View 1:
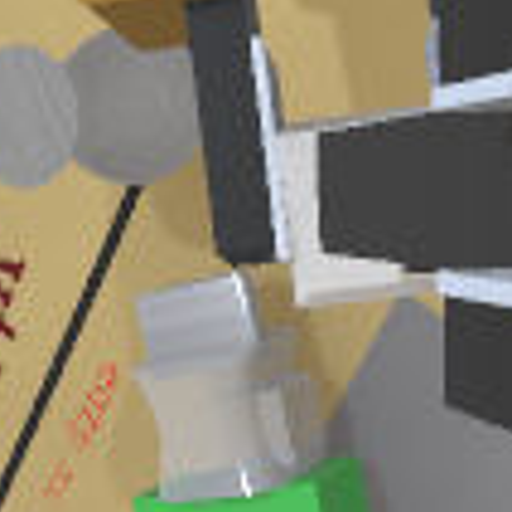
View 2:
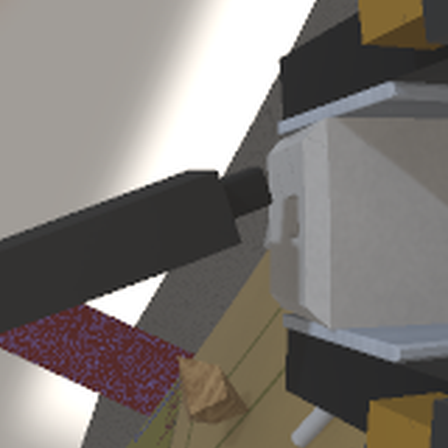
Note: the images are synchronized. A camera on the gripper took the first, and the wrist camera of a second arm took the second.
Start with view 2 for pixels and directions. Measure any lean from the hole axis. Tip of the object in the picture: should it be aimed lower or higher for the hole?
lower

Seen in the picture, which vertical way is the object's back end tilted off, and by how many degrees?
Down, 19°

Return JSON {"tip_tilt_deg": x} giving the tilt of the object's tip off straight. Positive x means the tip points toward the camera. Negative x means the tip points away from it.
{"tip_tilt_deg": -5}

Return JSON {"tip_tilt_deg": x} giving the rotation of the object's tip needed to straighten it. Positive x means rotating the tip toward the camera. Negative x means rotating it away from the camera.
{"tip_tilt_deg": 5}

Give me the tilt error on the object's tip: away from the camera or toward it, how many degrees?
Away from the camera, 5°

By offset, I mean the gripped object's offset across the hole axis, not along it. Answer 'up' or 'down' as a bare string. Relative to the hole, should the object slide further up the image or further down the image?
down
